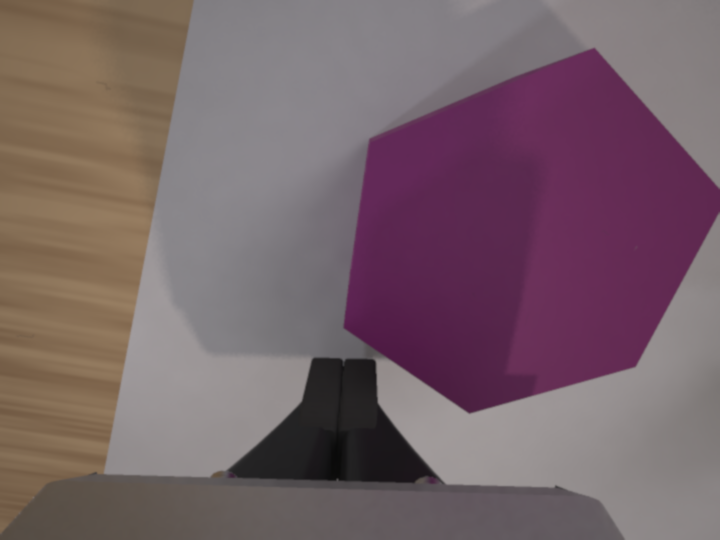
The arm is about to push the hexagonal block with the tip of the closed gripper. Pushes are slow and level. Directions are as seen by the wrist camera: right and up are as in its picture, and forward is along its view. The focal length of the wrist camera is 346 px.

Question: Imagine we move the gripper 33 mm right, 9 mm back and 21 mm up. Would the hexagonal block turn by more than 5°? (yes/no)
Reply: yes

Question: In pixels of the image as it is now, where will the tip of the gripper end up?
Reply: [452, 321]

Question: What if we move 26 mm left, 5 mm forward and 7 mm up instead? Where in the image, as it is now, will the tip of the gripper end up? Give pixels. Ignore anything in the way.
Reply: [268, 358]

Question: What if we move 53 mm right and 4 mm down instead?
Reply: [505, 396]

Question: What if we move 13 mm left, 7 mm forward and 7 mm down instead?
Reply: [307, 396]

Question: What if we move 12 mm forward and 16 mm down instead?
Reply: [345, 417]

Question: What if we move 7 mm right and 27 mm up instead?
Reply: [363, 300]

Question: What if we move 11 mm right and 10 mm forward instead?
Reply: [376, 373]
